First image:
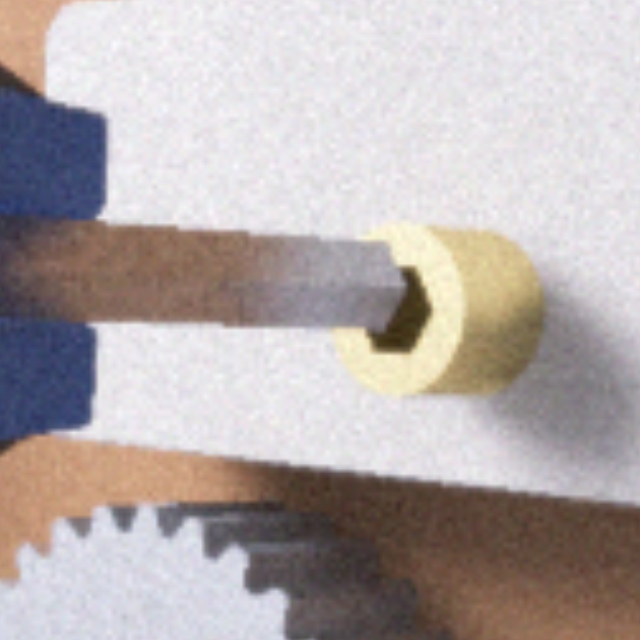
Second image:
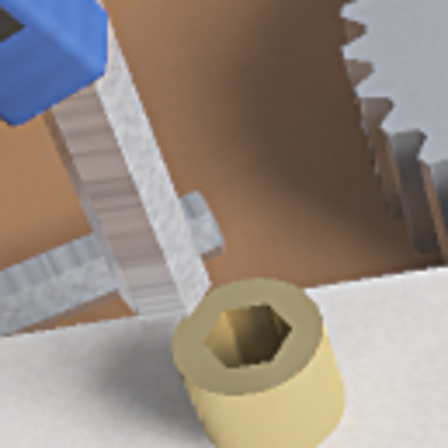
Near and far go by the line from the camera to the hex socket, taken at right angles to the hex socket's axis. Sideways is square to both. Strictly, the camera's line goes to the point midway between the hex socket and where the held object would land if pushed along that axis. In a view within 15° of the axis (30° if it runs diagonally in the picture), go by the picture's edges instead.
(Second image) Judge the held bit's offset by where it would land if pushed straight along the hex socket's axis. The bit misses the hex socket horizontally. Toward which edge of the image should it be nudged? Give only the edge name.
right

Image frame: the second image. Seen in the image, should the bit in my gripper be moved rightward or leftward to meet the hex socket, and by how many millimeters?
Rightward, 5 mm
